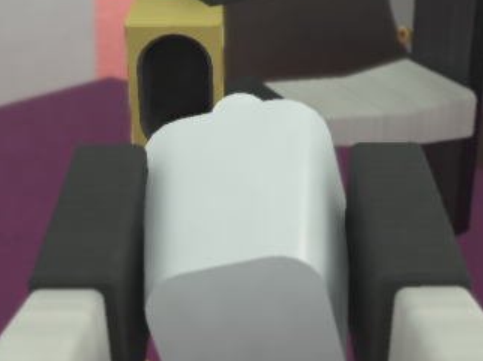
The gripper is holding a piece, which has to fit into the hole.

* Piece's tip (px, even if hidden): (248, 146)
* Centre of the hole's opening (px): (175, 95)
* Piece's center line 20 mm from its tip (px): (248, 223)
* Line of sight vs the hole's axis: 26 deg
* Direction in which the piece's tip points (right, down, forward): [0.01, -0.33, 0.95]
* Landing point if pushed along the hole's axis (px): (245, 91)
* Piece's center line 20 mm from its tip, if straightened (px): (253, 223)
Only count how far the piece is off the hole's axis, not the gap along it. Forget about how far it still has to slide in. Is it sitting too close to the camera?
Yes
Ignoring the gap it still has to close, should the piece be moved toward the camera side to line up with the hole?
No
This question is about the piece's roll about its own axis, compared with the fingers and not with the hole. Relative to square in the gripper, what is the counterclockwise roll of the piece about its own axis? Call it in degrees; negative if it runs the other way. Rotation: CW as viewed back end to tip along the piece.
13
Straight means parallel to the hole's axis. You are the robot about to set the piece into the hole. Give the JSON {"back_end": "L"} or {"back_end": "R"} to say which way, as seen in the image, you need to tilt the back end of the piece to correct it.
{"back_end": "R"}
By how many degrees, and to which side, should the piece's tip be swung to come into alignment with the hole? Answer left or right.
2 degrees, left
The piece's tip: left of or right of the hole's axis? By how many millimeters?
12.6 mm right
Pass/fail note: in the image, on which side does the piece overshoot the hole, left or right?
Right
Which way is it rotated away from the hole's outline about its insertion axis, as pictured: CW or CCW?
CCW
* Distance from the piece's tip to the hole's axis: 12.6 mm
